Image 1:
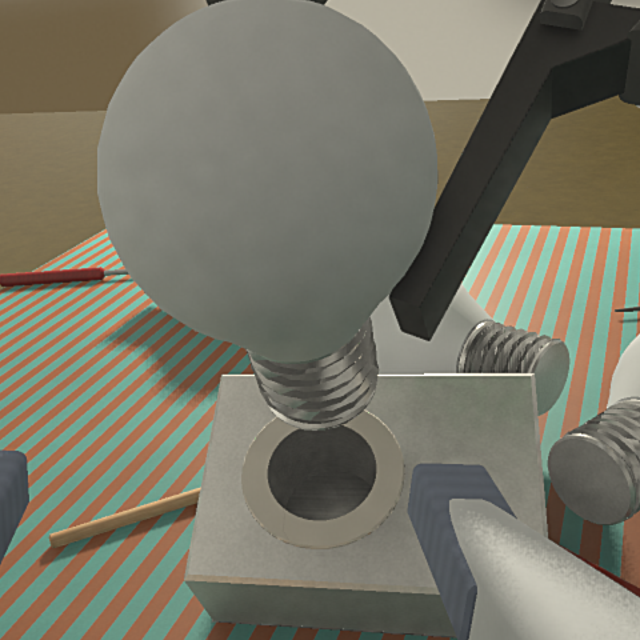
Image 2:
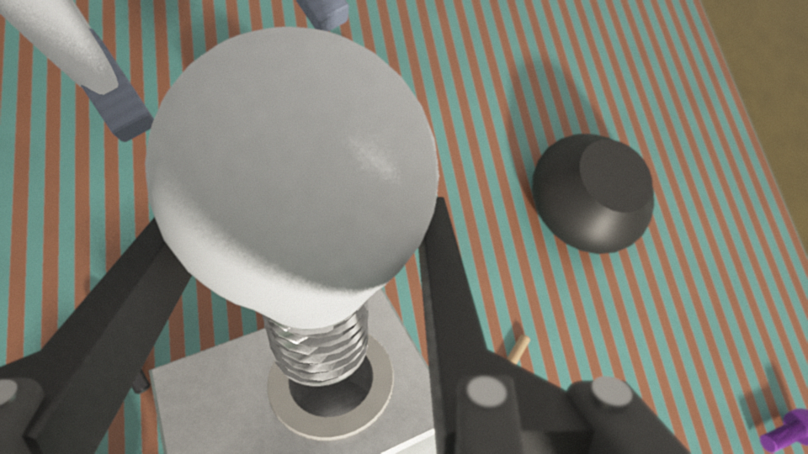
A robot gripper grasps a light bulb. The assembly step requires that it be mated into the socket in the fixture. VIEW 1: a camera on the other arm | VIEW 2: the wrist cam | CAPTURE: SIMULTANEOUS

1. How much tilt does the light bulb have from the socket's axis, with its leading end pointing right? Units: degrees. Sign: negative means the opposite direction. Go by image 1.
1
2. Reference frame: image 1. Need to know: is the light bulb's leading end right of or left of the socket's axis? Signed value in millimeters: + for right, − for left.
4
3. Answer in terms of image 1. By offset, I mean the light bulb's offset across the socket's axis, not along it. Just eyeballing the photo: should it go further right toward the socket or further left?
It should go further left.
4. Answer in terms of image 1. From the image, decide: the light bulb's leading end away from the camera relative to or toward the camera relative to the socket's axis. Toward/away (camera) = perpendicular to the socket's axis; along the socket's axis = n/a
away
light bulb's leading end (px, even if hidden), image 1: (320, 382)
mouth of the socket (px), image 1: (321, 469)
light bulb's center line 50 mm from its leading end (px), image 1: (276, 214)
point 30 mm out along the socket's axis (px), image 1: (304, 403)
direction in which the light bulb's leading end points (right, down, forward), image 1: [0.19, 0.57, 0.80]
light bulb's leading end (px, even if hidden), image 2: (320, 344)
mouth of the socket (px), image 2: (331, 377)
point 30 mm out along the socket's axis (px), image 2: (322, 321)
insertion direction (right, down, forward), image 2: [-0.02, 0.70, 0.72]
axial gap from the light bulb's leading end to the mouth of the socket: 29 mm
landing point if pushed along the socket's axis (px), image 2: (329, 396)
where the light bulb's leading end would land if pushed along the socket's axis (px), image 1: (334, 448)
